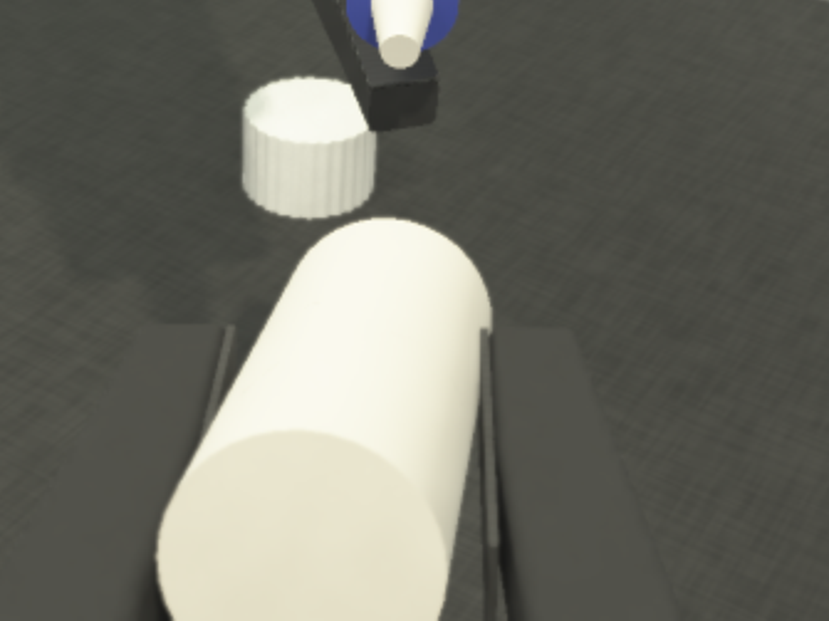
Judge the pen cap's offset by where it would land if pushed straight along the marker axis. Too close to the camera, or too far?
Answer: Too far.

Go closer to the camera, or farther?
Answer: Closer.

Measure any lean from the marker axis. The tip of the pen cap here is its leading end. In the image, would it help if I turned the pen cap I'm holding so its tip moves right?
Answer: No

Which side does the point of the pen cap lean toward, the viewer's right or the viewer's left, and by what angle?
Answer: The viewer's right, 6°

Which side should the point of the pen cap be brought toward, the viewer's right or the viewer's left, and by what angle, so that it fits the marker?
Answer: The viewer's left, 6°

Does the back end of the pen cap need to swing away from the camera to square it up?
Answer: Yes

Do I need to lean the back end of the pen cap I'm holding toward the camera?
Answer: No.
